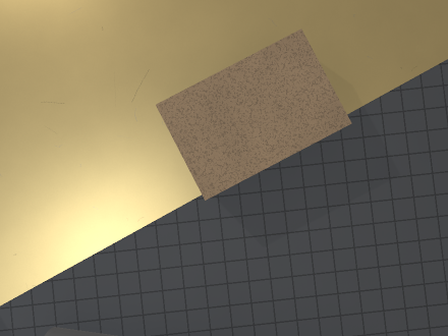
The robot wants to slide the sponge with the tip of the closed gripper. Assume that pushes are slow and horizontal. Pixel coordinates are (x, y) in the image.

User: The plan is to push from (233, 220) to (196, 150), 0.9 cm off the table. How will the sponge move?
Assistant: It slides, and turns clockwise by about 25° (seen from above).

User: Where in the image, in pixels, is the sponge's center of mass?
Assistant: (251, 114)

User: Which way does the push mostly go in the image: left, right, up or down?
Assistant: up
